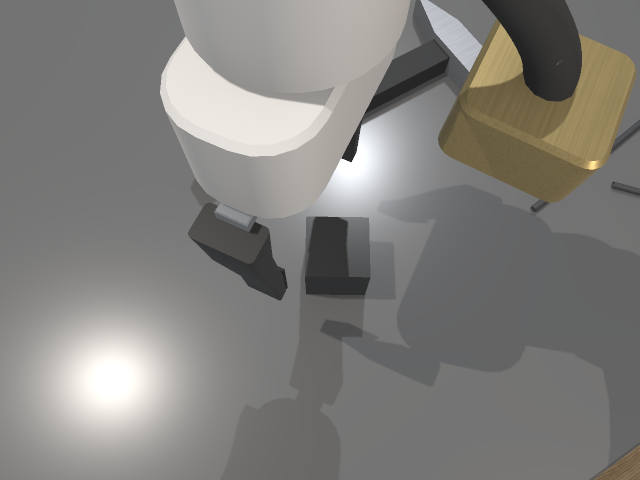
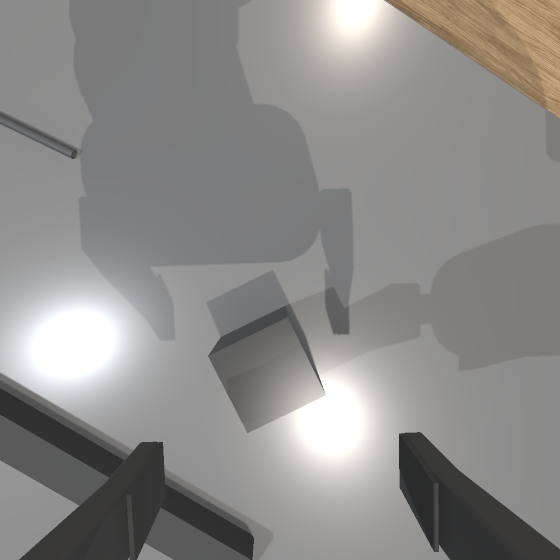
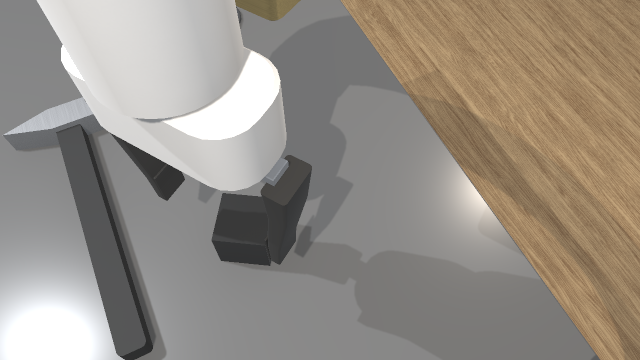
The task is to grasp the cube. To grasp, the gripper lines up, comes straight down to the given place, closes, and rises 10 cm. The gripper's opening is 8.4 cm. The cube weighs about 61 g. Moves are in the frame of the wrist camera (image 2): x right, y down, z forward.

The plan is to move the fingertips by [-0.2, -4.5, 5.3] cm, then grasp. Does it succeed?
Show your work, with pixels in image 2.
Open fingertips: [192, 324] and [360, 319]
Their height above the table: 2.6 cm
Way in: clear.
The fingers overlap it by 1.5 cm from their tips.
They meet a corner or a slope.
That's too steep for friction to hold.
Answer: No.

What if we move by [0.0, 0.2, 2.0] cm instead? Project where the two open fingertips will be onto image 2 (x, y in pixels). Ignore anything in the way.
[179, 449] and [383, 441]
